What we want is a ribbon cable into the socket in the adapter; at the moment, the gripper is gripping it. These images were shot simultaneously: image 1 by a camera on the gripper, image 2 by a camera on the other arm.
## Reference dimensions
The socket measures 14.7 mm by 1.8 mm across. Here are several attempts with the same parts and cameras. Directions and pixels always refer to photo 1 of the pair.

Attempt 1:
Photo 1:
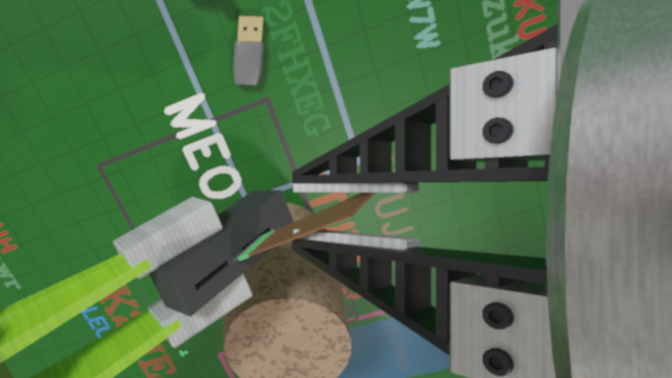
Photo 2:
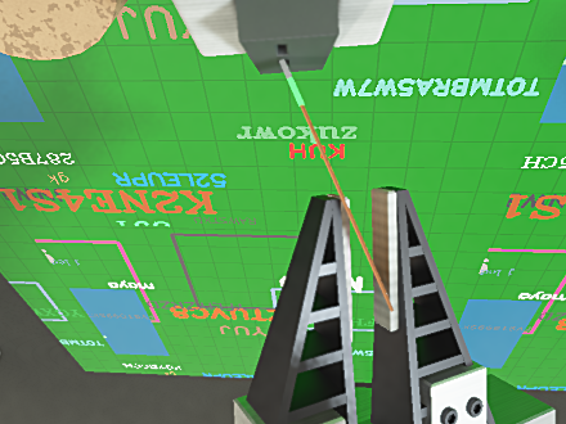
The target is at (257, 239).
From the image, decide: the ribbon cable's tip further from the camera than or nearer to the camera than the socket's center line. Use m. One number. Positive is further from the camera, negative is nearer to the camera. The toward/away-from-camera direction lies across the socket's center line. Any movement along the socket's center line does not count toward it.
-0.0047
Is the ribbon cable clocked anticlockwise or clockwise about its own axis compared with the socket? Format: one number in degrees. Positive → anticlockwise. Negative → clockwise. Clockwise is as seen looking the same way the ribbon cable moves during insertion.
2

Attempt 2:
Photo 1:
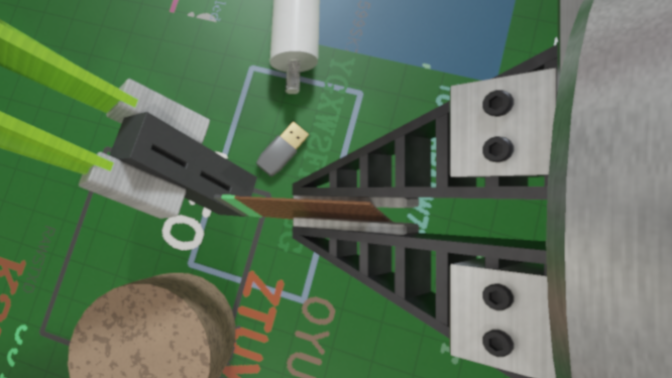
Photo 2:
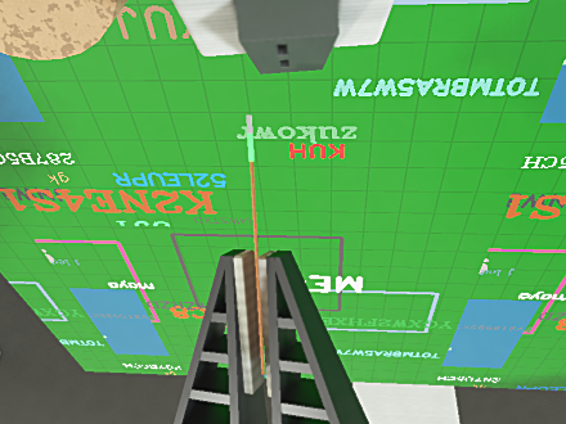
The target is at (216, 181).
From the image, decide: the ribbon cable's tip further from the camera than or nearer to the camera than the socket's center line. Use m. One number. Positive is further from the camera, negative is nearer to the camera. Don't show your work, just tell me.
-0.0035
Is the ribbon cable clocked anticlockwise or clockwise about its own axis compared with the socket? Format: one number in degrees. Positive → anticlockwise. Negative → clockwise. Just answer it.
-4
